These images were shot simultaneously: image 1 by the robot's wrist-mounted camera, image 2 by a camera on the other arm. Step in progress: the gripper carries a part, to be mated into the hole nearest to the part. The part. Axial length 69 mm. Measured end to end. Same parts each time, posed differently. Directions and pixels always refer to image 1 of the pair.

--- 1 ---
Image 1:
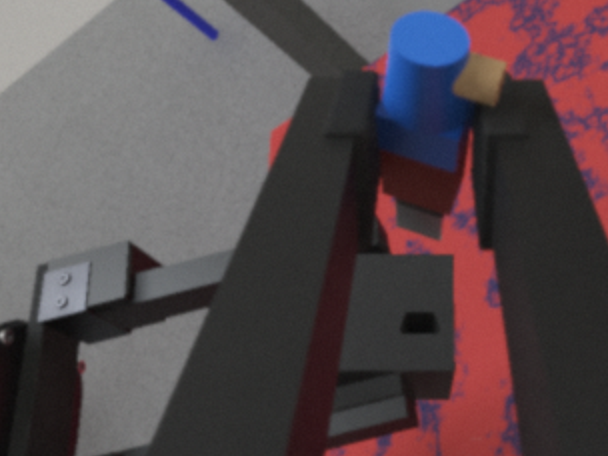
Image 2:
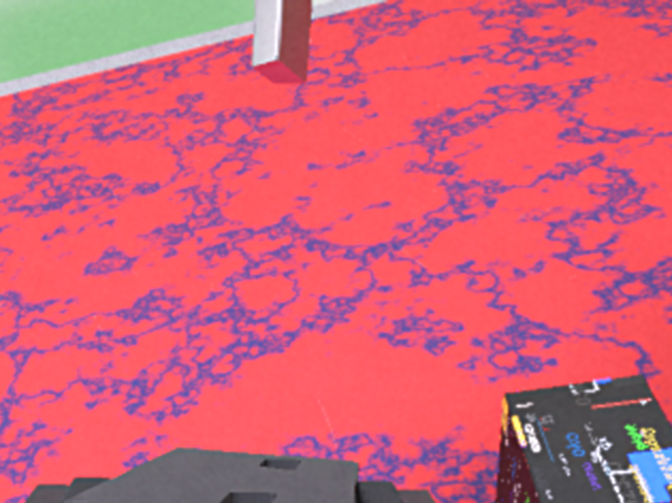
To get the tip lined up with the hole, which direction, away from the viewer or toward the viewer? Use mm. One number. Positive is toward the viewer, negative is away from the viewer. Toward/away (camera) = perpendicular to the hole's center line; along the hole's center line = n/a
4
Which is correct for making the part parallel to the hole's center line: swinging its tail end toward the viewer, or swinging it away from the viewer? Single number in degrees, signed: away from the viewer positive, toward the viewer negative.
0.4
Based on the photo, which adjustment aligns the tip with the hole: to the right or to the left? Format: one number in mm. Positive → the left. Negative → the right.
0
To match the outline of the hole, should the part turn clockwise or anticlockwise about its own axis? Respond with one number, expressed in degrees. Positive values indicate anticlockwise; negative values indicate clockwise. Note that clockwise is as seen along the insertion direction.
19.2
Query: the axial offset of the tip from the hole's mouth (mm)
63 mm

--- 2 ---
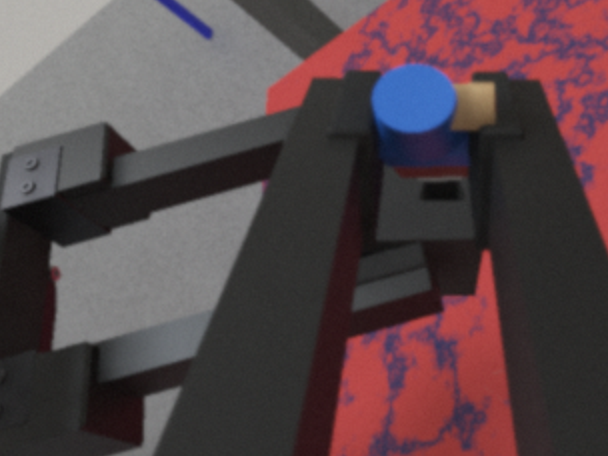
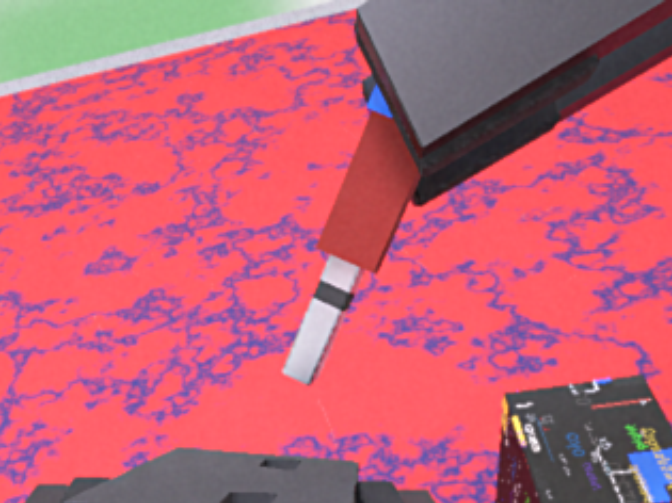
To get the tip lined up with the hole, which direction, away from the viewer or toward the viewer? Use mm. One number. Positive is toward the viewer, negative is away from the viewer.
-2
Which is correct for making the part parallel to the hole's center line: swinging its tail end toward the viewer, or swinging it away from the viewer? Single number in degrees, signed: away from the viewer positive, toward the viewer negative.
20.3
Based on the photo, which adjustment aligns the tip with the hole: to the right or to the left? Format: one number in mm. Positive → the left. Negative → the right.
0
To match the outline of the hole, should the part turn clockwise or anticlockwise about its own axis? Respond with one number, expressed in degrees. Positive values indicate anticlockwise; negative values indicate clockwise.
1.2
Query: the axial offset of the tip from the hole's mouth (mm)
16 mm
